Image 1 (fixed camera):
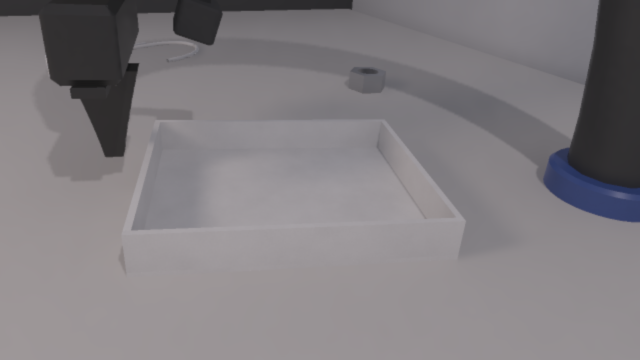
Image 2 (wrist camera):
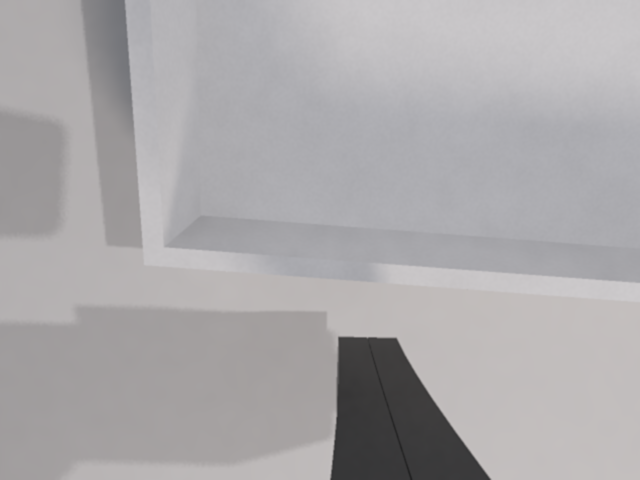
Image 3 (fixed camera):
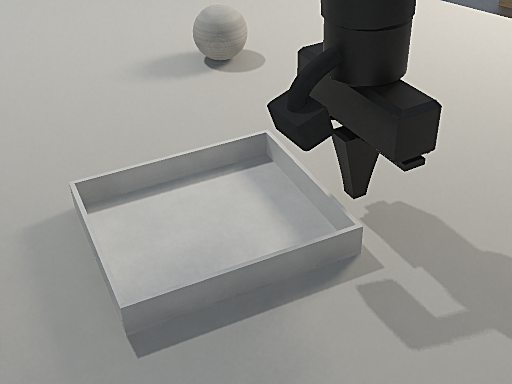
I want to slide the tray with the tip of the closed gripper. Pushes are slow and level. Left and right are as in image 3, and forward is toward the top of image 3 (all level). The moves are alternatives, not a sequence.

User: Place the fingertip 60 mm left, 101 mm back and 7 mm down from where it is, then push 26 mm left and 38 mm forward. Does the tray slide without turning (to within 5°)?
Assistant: Yes.

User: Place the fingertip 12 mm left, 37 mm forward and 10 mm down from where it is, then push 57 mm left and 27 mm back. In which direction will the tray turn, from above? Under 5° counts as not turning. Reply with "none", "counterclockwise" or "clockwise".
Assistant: none

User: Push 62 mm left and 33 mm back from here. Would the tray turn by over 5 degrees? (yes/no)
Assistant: yes

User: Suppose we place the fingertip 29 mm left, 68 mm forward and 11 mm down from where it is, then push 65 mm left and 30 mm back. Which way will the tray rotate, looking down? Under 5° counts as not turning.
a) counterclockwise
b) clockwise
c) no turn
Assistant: a

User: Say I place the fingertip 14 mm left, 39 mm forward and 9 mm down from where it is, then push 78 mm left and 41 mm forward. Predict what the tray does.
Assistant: It slides, and turns counterclockwise by about 20° (seen from above).

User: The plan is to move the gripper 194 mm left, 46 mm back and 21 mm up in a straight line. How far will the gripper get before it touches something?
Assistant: About 16 mm

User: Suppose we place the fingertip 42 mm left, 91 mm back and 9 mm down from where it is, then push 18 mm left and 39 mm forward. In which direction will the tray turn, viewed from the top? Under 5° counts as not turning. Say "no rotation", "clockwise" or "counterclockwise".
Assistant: counterclockwise

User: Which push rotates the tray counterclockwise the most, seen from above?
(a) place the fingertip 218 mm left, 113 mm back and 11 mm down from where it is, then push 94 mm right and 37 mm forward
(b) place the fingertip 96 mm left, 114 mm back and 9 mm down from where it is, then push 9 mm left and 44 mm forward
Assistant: (a)

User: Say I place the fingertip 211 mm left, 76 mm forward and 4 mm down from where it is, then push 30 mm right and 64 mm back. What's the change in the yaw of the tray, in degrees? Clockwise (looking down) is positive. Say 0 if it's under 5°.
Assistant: -9

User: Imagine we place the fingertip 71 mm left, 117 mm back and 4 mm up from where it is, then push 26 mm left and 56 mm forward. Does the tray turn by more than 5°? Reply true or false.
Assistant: false

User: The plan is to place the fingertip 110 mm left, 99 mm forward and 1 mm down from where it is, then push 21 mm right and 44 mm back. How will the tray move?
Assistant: It slides, and turns clockwise by about 10° (seen from above).

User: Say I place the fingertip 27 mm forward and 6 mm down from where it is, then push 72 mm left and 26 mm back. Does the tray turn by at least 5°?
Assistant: No.

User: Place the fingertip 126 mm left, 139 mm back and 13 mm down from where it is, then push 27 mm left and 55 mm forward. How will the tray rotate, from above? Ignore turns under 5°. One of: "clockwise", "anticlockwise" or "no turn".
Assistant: clockwise

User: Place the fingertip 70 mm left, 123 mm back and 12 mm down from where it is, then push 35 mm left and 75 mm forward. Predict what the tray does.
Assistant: It slides along with almost no turn.
